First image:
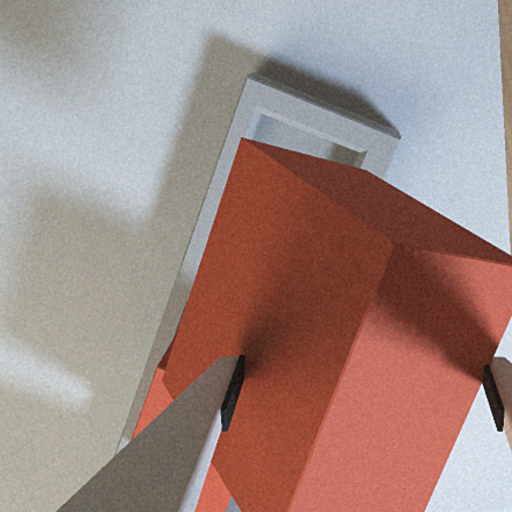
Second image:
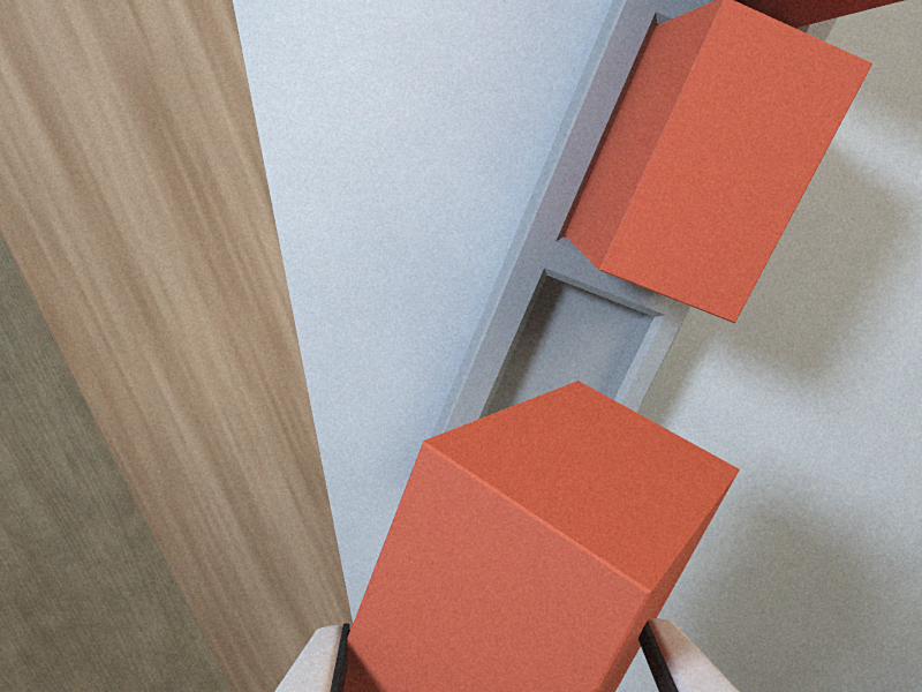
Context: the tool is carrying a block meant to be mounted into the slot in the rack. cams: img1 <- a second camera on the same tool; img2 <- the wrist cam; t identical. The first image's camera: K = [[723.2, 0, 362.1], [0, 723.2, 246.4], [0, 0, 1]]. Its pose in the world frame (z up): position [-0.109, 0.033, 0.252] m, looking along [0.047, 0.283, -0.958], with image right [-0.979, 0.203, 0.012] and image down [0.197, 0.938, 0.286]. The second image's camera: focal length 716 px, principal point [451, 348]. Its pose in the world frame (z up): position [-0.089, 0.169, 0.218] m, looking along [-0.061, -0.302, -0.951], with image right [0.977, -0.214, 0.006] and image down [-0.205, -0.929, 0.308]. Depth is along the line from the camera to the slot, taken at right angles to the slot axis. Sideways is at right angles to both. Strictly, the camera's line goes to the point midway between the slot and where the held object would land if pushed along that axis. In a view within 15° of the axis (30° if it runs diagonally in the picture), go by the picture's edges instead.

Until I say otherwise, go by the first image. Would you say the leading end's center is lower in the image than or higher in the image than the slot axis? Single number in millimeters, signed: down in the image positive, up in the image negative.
-6
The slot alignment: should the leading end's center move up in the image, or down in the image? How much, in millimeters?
6 mm down
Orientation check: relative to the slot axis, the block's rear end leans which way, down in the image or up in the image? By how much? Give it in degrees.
10° down
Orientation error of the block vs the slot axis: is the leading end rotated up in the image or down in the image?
up
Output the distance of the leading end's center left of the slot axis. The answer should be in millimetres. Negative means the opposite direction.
-4
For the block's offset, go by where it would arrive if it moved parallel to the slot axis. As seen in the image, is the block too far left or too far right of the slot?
Too far right
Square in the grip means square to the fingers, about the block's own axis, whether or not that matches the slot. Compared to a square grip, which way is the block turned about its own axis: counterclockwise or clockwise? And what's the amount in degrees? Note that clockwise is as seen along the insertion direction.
24° clockwise
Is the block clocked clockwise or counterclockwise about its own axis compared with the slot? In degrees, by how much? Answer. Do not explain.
1° counterclockwise
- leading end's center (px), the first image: [265, 272]
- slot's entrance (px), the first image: [278, 216]
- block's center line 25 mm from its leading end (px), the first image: [317, 323]
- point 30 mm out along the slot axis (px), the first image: [268, 241]
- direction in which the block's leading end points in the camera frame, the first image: [-0.53, -0.40, 0.75]
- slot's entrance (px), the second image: [560, 387]
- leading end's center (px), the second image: [593, 545]
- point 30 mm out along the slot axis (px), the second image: [578, 429]
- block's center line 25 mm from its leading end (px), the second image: [542, 594]
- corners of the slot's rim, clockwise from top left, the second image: [547, 276], [656, 318], [572, 488], [470, 452]
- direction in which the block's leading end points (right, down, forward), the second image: [0.52, -0.11, 0.85]
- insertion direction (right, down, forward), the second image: [-0.01, -0.31, 0.95]
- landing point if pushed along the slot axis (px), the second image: [545, 405]
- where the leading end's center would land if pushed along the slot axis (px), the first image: [291, 200]
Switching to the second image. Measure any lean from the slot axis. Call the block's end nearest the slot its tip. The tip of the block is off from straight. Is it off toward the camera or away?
away
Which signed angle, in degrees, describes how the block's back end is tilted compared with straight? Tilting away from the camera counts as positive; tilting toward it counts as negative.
-22°
